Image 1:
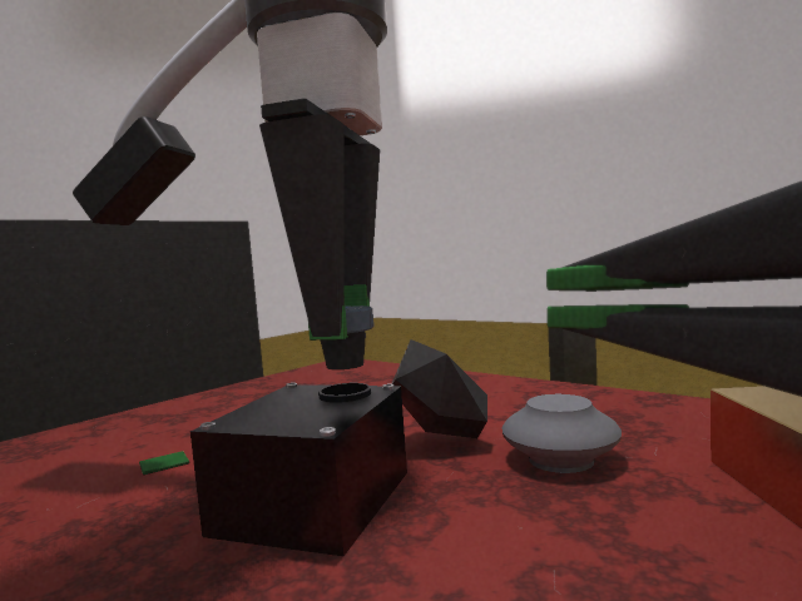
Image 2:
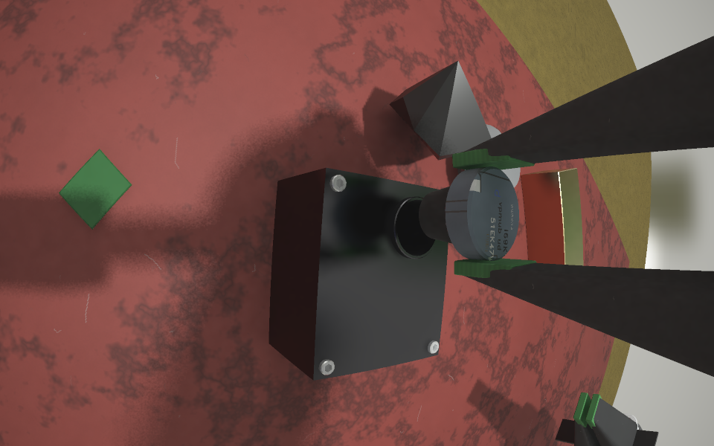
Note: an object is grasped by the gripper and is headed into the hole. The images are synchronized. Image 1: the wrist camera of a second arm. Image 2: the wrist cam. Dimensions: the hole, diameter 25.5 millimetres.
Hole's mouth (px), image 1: (344, 389)
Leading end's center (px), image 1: (345, 366)
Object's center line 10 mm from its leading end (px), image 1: (343, 348)
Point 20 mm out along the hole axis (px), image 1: (341, 352)
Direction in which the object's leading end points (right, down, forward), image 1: [0.07, 0.99, 0.09]
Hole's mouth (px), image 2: (418, 227)
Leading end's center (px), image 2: (435, 215)
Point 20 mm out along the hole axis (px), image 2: (451, 228)
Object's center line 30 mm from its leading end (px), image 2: (493, 213)
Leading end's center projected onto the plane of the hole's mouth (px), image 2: (417, 215)
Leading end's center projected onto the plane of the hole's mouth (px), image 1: (346, 386)
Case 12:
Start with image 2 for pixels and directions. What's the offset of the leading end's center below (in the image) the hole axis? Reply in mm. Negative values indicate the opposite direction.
-5.5
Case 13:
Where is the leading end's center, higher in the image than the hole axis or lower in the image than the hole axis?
Higher
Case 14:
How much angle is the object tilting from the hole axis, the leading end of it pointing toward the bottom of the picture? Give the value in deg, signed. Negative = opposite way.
1
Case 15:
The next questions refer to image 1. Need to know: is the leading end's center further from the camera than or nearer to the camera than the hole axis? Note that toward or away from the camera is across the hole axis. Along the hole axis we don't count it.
Further
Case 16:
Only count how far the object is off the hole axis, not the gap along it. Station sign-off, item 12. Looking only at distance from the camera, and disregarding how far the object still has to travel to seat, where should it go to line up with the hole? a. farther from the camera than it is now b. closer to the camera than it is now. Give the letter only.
b
